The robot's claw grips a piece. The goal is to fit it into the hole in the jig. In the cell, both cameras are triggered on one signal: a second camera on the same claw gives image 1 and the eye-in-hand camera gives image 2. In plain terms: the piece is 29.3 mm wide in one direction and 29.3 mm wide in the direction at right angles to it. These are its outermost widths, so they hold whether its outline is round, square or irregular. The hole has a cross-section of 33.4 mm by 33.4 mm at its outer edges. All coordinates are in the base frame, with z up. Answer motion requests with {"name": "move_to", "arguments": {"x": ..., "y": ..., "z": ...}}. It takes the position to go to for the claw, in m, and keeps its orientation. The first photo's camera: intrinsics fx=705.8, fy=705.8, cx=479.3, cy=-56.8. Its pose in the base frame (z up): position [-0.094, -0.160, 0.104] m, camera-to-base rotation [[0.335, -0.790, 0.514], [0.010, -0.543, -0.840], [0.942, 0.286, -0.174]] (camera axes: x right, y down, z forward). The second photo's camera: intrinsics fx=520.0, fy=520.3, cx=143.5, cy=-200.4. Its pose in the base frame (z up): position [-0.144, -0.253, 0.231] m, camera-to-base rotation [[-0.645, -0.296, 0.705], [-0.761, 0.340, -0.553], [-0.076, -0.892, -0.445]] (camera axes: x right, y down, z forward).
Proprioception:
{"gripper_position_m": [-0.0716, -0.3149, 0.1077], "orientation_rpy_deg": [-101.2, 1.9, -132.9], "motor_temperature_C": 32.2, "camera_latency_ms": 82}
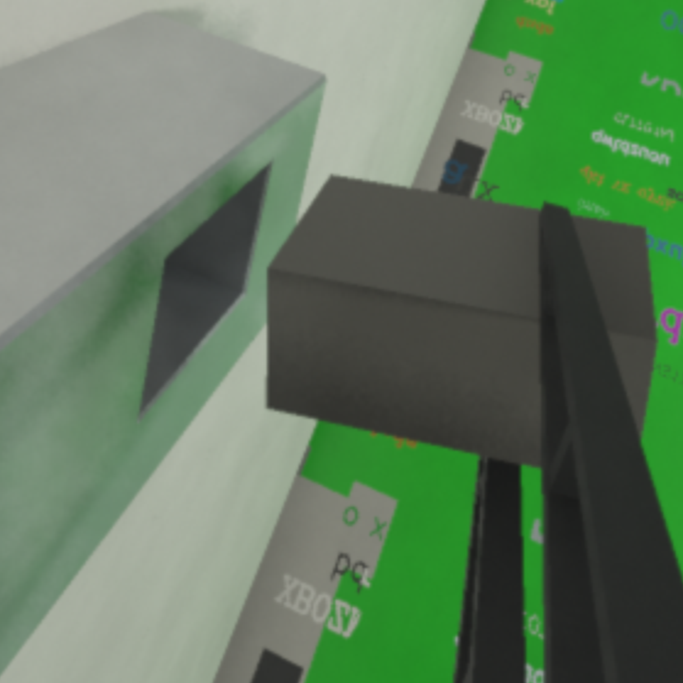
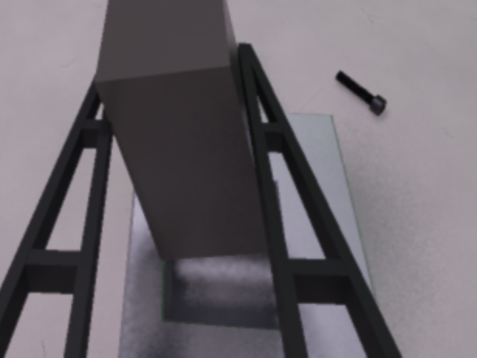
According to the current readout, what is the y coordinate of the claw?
-0.3149
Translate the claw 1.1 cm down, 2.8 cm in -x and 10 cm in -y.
{"name": "move_to", "arguments": {"x": -0.0996, "y": -0.4149, "z": 0.0967}}
